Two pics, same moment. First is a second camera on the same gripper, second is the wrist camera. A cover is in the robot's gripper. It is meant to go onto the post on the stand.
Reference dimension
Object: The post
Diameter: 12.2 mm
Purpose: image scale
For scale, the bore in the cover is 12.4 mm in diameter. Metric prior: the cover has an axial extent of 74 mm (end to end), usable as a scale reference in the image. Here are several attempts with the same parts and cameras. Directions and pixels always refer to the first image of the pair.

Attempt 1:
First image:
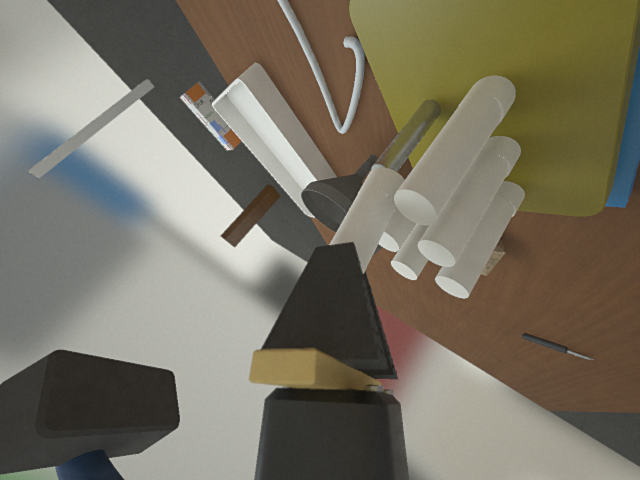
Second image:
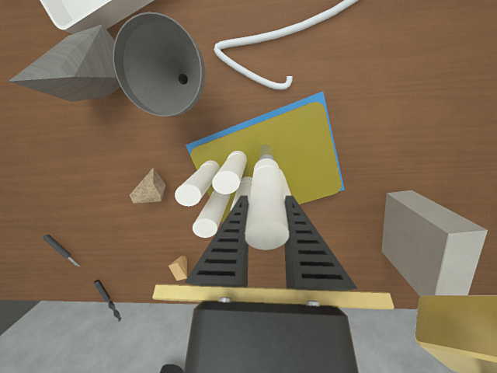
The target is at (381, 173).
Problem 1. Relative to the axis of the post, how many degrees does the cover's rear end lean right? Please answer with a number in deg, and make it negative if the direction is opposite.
8
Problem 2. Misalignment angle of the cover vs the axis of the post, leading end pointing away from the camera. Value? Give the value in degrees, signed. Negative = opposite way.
3

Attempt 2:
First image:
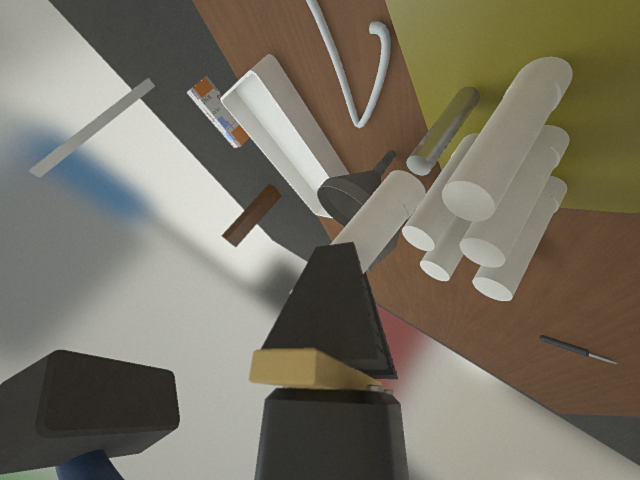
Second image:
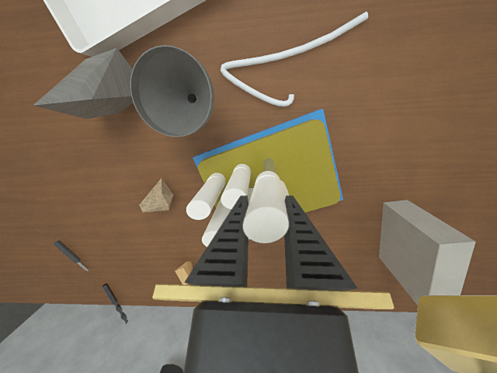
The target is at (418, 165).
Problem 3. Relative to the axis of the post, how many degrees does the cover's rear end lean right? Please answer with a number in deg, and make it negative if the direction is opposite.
-3
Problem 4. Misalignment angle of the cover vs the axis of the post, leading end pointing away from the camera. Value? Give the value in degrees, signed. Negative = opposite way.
-4

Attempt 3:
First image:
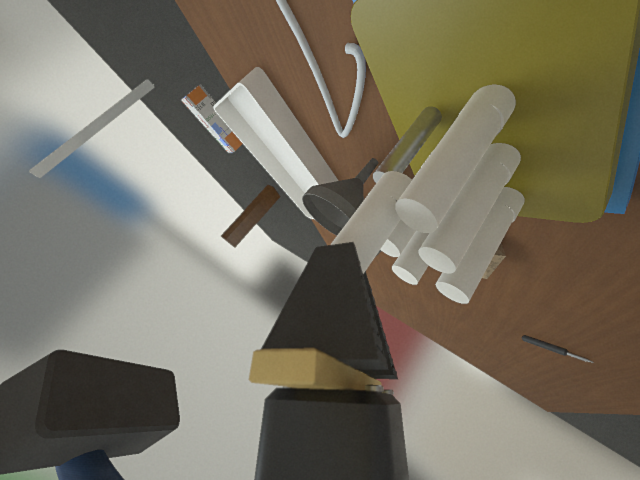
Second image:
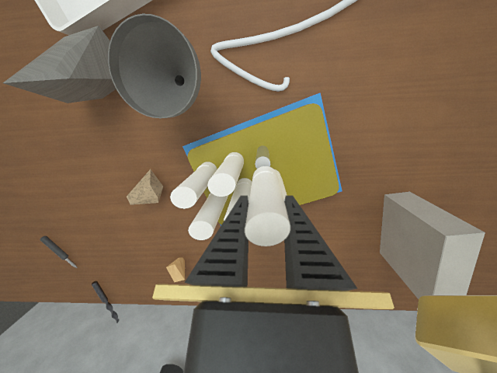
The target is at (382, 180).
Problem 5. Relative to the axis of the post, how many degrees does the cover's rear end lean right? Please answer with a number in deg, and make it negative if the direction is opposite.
0
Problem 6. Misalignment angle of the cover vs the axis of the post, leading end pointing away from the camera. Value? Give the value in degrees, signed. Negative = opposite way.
0

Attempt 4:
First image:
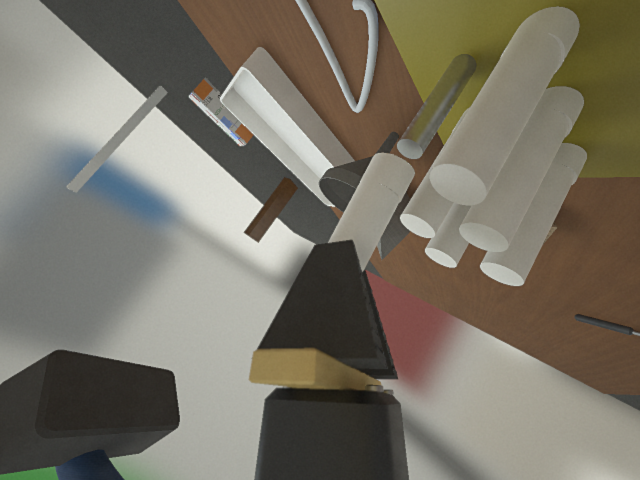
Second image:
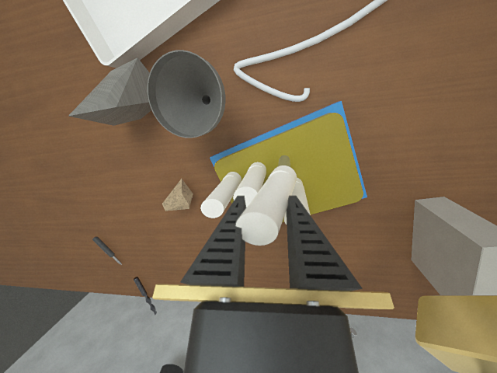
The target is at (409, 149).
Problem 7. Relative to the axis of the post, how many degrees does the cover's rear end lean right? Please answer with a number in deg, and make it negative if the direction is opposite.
5
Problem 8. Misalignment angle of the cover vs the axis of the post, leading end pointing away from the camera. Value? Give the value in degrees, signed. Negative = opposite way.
-8
